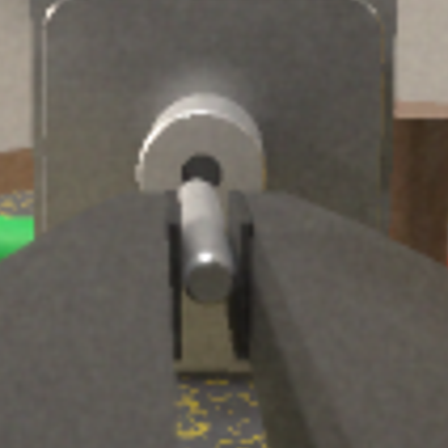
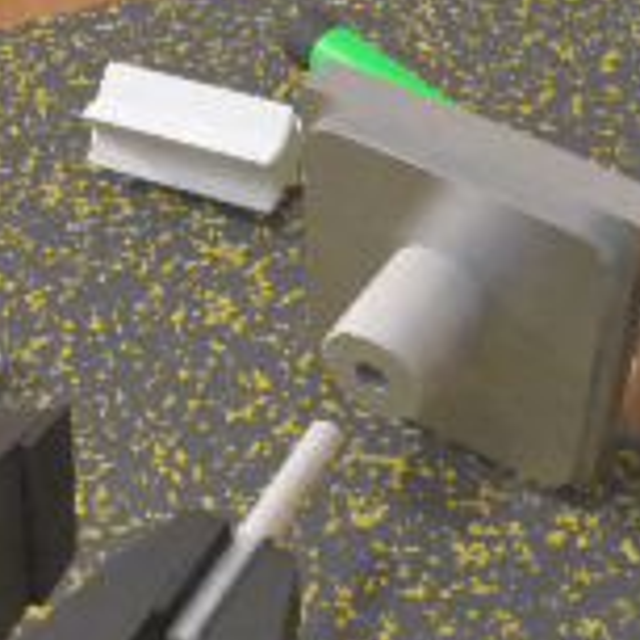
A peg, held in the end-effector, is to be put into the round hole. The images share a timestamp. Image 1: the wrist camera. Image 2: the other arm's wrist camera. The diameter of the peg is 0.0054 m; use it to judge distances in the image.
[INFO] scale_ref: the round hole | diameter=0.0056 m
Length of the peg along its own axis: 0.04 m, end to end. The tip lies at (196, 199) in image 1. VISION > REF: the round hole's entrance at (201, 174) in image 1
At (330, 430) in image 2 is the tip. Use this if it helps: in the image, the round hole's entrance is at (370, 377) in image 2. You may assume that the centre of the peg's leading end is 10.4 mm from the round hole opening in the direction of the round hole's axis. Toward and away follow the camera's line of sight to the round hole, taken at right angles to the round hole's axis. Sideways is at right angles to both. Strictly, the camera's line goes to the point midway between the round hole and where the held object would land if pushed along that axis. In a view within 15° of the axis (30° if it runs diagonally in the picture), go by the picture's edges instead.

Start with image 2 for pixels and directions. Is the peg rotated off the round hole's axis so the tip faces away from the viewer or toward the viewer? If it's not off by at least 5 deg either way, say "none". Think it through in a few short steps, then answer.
Tip at (330, 430)
30 mm back along its center line: (221, 590)
If it were straight, that would be at (209, 584)
The difference has a component of 2.1 px toward the viewer
At about 2.84 px/mm, that's 2.1 / 2.84 = 0.7 mm
Its back end leans asin(0.7 / 30) = 1° that way, so its tip points away from the viewer
=> none
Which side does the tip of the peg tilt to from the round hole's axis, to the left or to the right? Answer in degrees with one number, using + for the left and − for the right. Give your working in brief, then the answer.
Tip at (330, 430)
30 mm back along its center line: (221, 590)
If it were straight, that would be at (209, 584)
The difference has a component of 13.0 px to the right
At about 7.5 px/mm, that's 13.0 / 7.5 = 1.7 mm
Its back end leans asin(1.7 / 30) = 3° that way, so its tip points to the left
=> 3
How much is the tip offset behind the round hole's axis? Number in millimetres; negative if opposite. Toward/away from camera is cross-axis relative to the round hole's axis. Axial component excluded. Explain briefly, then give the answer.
Tip at (330, 430), round hole at (370, 377)
Gap along the axis ≈ 10.4 mm
Pushed straight in, it lands at (369, 382)
Its miss has a component of 5.3 px away from the viewer
Scale that way ≈ 3.66 px/mm
Offset = 5.3 / 3.66 = 1.4 mm
=> 1.4
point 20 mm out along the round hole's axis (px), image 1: (196, 203)
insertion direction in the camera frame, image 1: [0.06, -0.24, 0.97]
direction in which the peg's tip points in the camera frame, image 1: [0.00, -0.24, 0.97]
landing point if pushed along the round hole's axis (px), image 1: (199, 185)
